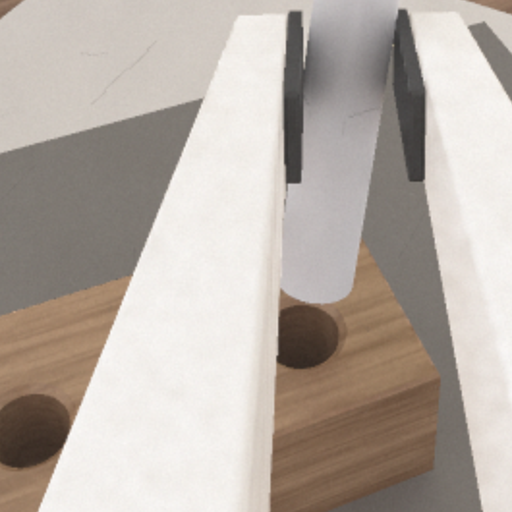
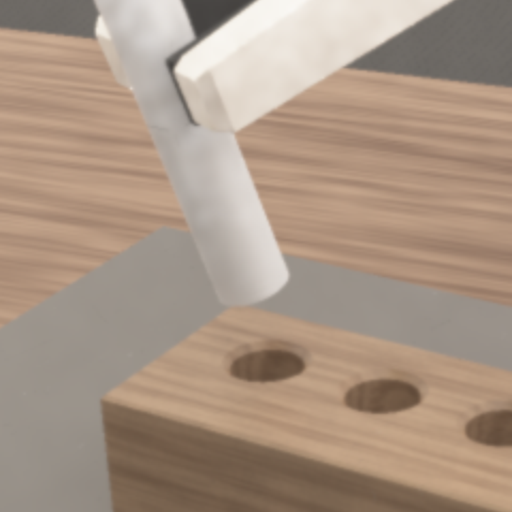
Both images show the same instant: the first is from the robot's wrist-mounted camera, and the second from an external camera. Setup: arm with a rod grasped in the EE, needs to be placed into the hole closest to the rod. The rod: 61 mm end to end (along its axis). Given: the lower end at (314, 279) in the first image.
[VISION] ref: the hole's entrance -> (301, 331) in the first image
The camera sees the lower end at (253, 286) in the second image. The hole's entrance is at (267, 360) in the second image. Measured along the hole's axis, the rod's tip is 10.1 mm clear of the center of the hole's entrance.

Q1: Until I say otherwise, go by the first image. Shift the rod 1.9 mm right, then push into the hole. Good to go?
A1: No. That move goes the wrong way. Tilt the rod's rear end 8° left and 14° closer to the camera, pivoting on its lower end. Move the rod 1.9 mm left. Then push it straight in.
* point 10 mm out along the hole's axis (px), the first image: (299, 280)
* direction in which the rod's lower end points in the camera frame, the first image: [-0.13, 0.92, 0.38]
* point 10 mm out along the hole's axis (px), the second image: (262, 291)
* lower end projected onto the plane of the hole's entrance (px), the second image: (258, 355)
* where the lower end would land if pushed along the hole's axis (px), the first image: (315, 330)
